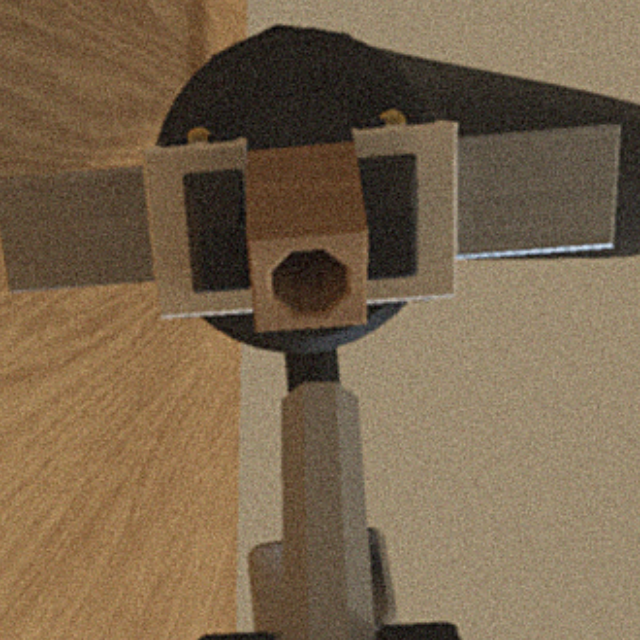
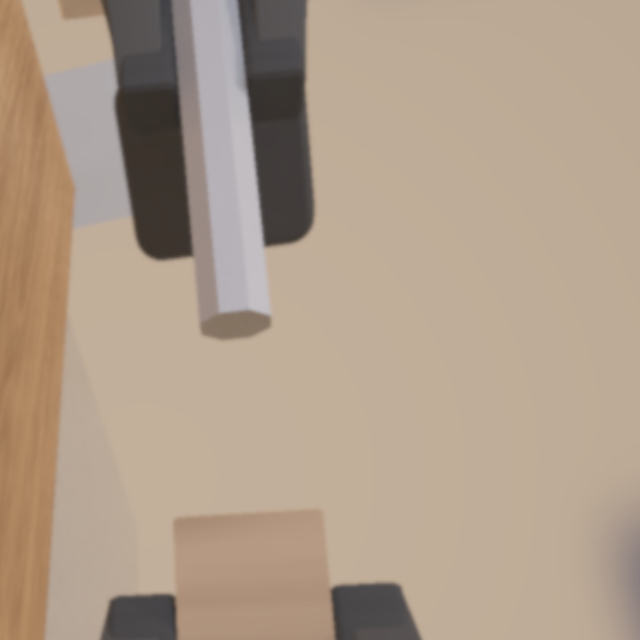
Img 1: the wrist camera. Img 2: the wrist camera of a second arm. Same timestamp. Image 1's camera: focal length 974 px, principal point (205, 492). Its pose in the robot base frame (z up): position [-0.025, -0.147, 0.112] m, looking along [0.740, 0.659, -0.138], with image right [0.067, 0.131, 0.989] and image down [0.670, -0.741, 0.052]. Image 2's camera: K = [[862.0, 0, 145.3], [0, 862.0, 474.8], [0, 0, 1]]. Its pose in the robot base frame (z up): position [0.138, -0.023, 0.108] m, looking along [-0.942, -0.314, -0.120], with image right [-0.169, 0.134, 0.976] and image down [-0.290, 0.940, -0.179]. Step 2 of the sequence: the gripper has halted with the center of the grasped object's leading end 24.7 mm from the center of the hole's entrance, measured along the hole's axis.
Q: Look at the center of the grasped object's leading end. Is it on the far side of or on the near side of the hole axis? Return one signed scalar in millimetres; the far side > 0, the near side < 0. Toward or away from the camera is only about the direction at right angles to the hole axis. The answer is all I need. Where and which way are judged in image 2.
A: 1.7
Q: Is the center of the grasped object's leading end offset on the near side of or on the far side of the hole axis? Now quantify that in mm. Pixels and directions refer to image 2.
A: 1.7 mm to the far side
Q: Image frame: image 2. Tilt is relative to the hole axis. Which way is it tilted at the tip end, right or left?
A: right
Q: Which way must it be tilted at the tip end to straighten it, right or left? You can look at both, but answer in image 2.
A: left
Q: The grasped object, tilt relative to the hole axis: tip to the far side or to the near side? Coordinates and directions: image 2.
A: far side
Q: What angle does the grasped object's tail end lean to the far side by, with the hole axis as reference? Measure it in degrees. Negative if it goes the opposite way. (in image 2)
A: -4
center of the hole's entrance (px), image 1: (308, 284)
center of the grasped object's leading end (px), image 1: (319, 408)
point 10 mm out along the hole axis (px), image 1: (312, 334)
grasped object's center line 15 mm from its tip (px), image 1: (324, 521)
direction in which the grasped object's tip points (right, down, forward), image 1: [0.04, -0.79, 0.61]
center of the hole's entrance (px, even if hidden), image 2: (248, 529)
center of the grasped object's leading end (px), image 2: (235, 325)
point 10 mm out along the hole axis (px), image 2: (242, 440)
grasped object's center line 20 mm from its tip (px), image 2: (220, 172)
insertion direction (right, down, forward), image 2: [0.03, 0.95, -0.30]
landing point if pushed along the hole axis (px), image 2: (249, 533)
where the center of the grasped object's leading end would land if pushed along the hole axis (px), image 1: (309, 272)
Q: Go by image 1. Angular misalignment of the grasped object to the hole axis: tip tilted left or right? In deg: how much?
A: 2° right
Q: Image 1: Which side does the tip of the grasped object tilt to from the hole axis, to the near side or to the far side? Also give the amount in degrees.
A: 4° to the near side
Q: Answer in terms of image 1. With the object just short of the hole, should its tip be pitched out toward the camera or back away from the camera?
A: Back away from the camera
